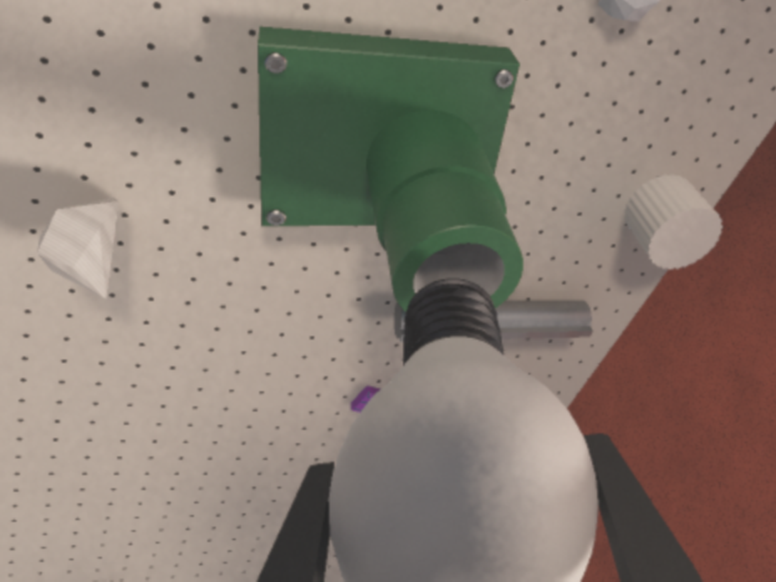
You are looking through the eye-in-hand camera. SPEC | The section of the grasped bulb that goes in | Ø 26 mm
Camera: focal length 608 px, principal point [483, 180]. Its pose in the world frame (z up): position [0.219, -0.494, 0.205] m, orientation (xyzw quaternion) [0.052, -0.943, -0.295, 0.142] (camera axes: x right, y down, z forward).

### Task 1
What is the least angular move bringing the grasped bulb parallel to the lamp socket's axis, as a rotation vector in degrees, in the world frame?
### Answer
[-10, -10, 0]
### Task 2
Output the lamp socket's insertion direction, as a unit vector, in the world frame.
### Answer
[0.00, 0.00, -1.00]
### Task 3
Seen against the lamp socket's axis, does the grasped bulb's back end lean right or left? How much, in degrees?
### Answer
Left, 6°
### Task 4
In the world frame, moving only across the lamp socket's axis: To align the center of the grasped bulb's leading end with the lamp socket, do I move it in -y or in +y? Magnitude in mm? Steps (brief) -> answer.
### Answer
Move right ≈ 5.3 mm, along [-0.94, -0.34, 0.00]
Move away from the camera ≈ -0.7 mm, along [-0.34, 0.94, 0.00]
y: 5.3 × -0.34 + -0.7 × 0.94 = -2.5 mm
So: -y, 2.5 mm
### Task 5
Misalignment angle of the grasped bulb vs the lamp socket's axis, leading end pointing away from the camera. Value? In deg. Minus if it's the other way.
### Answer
13
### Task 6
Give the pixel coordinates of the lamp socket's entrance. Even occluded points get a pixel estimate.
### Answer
[459, 278]
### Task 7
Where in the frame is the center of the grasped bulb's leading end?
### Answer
[450, 314]
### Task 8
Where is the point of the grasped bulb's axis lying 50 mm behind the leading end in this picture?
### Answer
[461, 463]
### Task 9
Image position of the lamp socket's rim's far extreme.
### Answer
[467, 308]
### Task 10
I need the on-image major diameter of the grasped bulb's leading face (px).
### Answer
84 px
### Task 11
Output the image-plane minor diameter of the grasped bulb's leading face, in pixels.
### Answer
69 px
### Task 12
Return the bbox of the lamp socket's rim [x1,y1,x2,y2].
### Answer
[413, 243, 504, 310]
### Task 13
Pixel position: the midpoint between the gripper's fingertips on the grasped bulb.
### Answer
[461, 456]
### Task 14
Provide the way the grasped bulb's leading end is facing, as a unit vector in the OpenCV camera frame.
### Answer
[-0.10, -0.41, 0.91]
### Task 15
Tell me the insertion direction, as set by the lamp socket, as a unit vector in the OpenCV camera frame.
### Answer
[-0.24, -0.57, 0.79]
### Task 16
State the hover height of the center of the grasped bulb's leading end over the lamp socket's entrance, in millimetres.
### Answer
11.7 mm
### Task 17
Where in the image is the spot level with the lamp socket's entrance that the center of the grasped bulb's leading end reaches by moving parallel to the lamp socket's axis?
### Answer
[442, 285]
